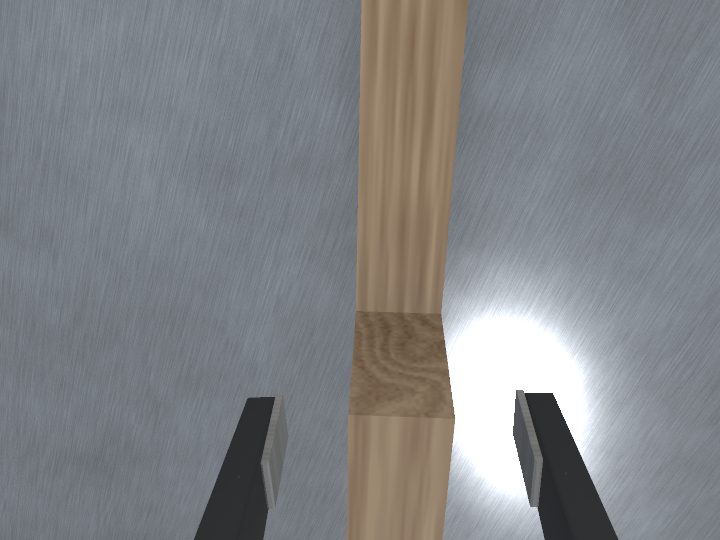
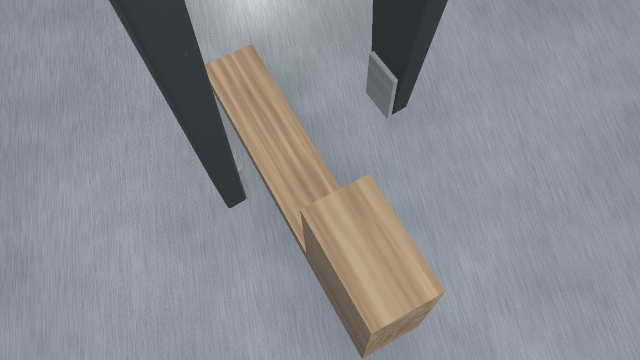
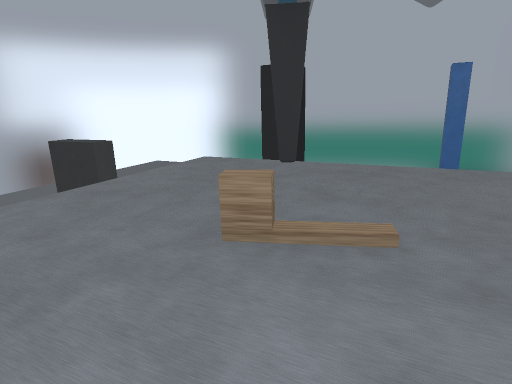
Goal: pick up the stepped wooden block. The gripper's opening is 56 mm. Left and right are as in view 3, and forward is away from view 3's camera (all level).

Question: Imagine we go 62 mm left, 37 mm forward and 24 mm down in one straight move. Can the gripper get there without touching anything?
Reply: No.
